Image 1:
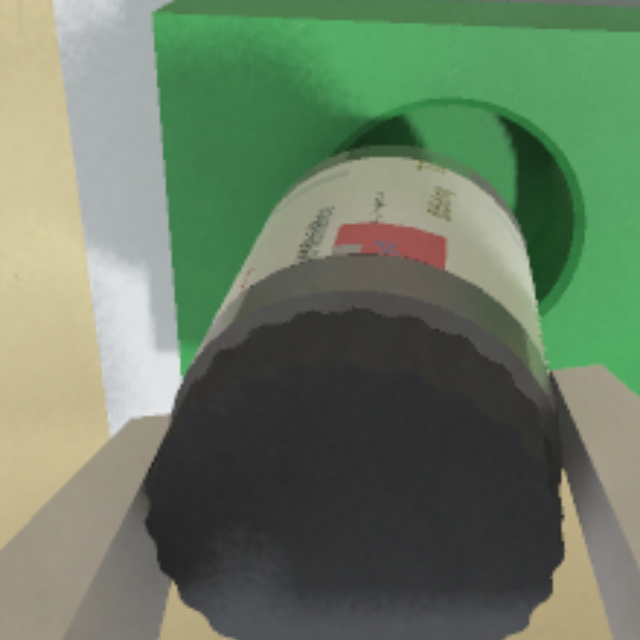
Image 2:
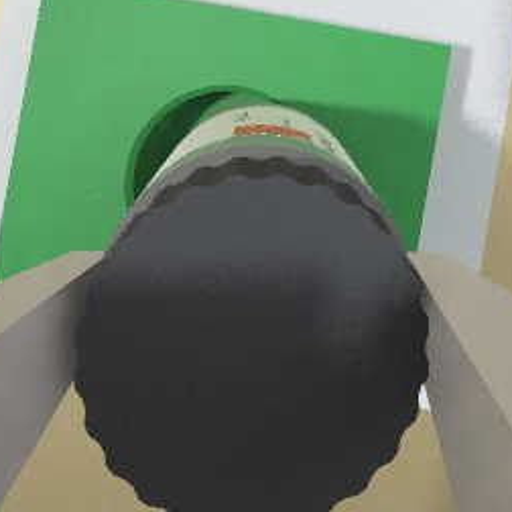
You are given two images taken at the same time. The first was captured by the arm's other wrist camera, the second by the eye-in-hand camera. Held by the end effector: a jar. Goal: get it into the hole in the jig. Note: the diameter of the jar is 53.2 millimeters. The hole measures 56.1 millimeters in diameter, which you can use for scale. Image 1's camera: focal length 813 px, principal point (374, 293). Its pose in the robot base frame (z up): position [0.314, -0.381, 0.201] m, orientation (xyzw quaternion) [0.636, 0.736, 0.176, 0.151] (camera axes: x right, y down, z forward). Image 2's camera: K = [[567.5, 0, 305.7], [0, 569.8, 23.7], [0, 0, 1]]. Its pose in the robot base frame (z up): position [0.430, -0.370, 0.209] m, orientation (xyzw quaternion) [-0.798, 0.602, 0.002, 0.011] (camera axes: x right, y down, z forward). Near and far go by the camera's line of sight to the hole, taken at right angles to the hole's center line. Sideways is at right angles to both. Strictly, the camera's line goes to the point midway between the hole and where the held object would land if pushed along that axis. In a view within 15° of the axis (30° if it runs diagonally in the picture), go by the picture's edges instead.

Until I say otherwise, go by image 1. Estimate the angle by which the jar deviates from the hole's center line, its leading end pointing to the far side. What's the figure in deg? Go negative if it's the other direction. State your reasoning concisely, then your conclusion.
If it were straight, the jar would be seen about 25° from end-on
It's seen about 26° from end-on
Its rear end leans 26 - 25 = 1° to the far side, so its leading end points to the near side
Answer: -1
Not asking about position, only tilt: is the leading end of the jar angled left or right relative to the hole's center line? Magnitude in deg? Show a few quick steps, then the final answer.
Leading end at (393, 270)
50 mm back along its center line: (369, 419)
If it were straight, that would be at (400, 416)
The difference has a component of 31.1 px left
At about 6.84 px/mm, that's 31.1 / 6.84 = 4.5 mm
Its rear end leans asin(4.5 / 50) = 5° that way, so its leading end points right
Answer: Right, 5°
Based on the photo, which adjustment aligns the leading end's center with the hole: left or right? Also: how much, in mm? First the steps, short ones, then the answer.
Leading end at (393, 270), hole at (444, 238)
Gap along the axis ≈ 12.7 mm
Pushed straight in, it lands at (391, 245)
Its miss has a component of 53.2 px left
Scale that way ≈ 4.68 px/mm
Offset = 53.2 / 4.68 = 11.4 mm
Answer: Right, 11.4 mm
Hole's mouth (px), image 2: (225, 187)
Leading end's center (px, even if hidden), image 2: (259, 199)
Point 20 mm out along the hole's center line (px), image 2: (213, 208)
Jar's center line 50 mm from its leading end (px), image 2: (257, 279)
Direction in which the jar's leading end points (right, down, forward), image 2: [-0.07, 0.02, 1.00]
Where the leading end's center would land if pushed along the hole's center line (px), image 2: (263, 187)
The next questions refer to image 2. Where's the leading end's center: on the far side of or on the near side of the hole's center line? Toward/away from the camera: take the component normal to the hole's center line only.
Near side
